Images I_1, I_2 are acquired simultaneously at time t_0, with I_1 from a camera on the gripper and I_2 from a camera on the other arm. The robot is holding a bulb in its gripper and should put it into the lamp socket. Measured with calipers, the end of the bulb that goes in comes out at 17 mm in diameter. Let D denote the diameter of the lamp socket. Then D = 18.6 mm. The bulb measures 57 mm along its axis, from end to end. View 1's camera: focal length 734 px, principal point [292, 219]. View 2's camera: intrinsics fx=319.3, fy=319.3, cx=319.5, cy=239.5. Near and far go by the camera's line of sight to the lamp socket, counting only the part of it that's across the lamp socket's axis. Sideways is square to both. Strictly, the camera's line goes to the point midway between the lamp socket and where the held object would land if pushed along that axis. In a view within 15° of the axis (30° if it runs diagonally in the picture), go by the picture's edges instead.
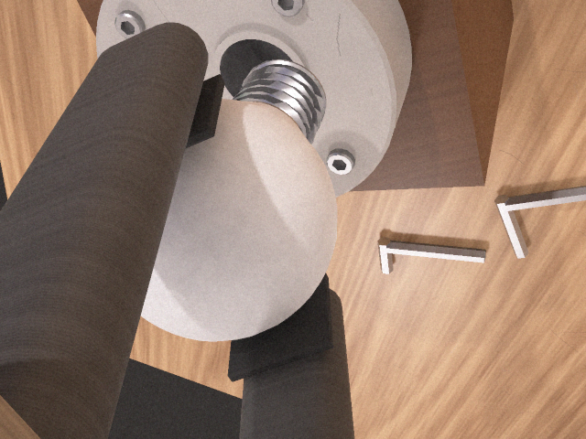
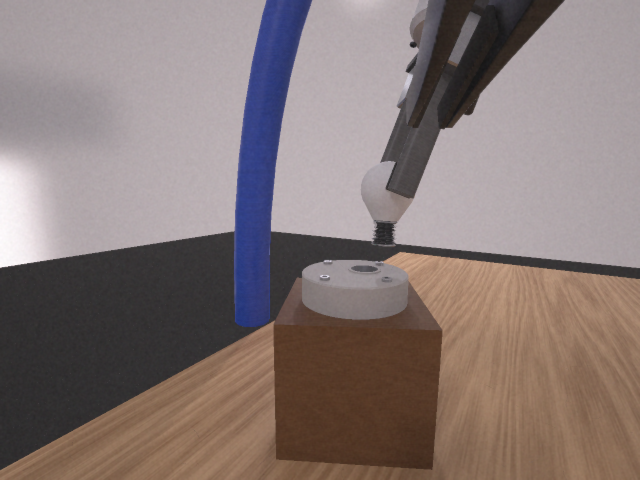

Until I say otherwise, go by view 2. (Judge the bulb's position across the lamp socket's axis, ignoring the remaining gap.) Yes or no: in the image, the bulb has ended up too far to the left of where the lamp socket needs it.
No
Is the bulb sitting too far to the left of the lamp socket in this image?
No
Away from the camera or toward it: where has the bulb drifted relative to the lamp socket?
Away from it
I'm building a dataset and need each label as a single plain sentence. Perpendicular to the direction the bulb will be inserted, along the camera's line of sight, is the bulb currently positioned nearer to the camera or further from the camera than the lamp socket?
It is positioned further from the camera.
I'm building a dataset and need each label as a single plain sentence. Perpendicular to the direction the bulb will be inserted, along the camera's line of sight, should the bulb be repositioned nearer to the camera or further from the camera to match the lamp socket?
It should be repositioned nearer to the camera.
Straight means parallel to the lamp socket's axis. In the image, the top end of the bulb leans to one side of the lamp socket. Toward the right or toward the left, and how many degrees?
Toward the right, 3°
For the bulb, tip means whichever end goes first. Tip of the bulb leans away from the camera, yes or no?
No
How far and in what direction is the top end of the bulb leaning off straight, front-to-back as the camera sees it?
5° away from the camera
